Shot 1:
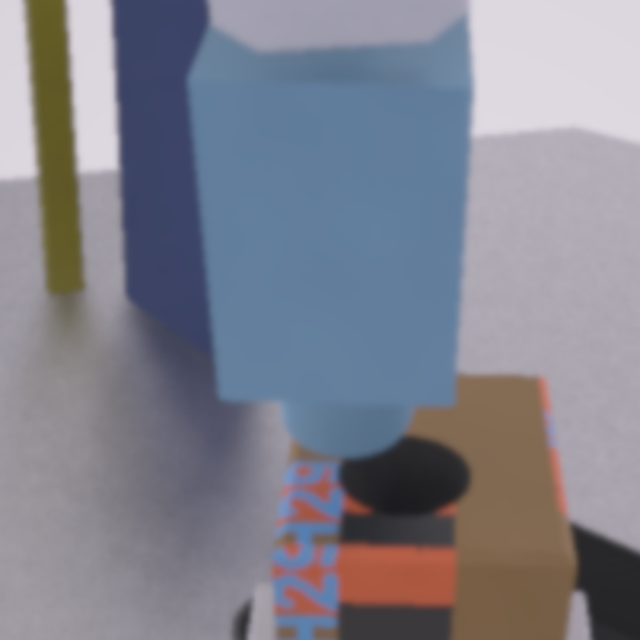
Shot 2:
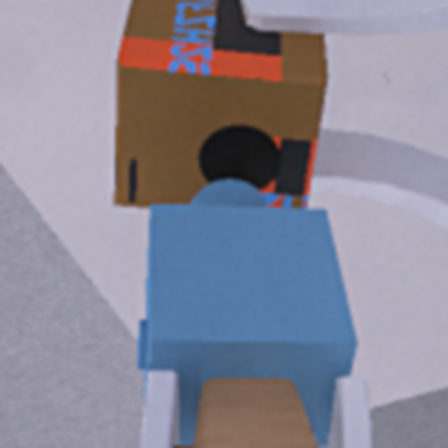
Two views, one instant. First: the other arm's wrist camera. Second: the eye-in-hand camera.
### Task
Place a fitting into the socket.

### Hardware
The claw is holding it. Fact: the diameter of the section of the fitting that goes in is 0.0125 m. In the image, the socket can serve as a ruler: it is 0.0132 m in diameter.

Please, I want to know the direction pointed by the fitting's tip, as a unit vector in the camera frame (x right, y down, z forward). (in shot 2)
[-0.08, -0.61, 0.79]
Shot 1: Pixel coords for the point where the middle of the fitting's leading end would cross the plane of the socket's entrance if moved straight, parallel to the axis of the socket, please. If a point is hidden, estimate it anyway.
[347, 465]
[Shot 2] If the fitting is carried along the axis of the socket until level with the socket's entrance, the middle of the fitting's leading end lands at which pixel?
[229, 189]
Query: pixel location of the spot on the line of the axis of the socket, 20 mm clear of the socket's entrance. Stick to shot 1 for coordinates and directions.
[409, 293]
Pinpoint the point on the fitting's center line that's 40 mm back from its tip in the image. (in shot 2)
[248, 401]
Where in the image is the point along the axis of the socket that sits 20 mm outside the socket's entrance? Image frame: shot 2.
[236, 238]
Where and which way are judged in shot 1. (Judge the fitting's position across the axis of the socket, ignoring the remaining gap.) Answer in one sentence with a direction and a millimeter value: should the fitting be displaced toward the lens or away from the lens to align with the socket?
It should be displaced 1.3 mm toward the lens.
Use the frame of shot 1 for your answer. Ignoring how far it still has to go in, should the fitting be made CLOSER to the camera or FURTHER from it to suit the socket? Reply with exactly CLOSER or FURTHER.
CLOSER
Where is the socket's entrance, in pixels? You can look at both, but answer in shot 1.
[404, 474]
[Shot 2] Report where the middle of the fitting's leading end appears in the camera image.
[228, 210]
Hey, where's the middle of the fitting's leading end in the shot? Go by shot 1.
[346, 416]
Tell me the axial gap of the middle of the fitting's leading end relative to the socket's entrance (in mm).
5.8 mm
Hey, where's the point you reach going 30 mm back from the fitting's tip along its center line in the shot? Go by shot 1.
[343, 126]
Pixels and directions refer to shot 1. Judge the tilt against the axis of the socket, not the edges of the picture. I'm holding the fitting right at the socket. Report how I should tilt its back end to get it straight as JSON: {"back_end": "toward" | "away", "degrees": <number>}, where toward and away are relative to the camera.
{"back_end": "away", "degrees": 5.5}
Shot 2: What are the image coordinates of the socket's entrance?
[239, 160]
